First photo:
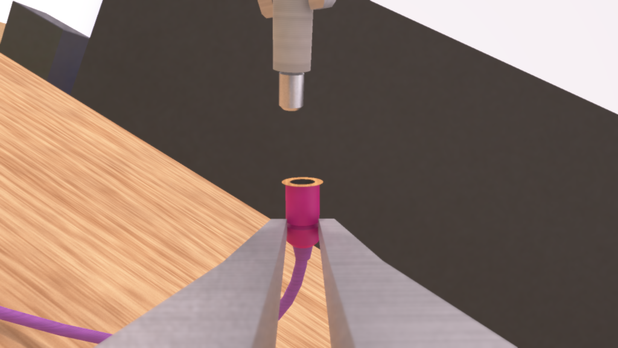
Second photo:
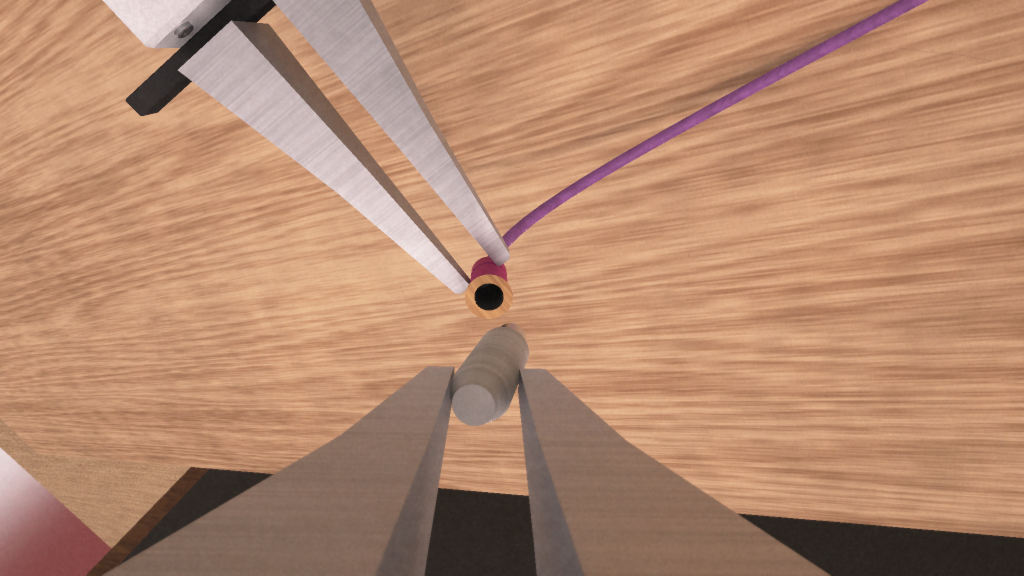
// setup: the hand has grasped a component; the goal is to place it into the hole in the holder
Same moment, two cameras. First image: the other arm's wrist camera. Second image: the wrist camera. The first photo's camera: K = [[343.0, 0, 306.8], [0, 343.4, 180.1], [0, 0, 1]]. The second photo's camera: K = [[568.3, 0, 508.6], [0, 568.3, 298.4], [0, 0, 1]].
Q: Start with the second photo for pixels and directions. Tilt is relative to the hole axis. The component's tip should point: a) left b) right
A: a
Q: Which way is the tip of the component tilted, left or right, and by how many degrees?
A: Right, 10 degrees
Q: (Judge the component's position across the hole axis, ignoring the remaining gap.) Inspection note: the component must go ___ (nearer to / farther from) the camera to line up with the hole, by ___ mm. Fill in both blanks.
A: Nearer to, 1.8 mm
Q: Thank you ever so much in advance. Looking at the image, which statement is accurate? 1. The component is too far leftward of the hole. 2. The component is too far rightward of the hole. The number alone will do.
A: 2
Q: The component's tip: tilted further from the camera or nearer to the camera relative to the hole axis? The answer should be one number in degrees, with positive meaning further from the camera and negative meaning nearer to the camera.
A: 11
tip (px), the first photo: [290, 108]
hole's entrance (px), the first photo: [302, 181]
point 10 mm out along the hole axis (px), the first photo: [302, 155]
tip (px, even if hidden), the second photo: [511, 337]
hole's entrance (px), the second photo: [489, 297]
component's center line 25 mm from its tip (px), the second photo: [496, 364]
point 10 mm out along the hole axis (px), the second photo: [489, 309]
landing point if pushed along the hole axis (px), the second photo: [508, 301]
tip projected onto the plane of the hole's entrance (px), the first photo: [291, 178]
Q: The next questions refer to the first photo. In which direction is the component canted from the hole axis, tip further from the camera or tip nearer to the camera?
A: further
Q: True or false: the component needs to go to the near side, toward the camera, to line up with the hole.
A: True
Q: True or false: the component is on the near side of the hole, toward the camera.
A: False
